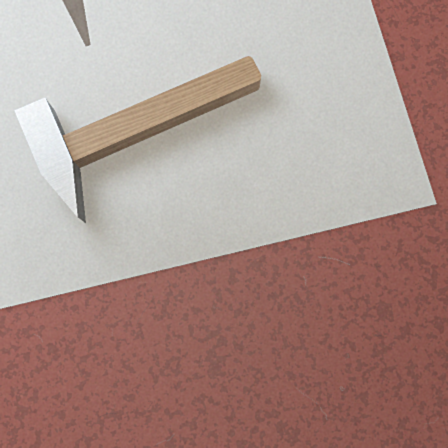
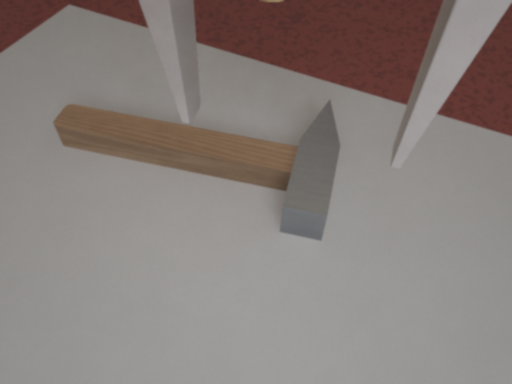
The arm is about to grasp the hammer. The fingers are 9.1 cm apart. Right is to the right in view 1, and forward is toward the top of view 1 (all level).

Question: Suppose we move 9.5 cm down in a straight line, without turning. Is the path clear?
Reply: No
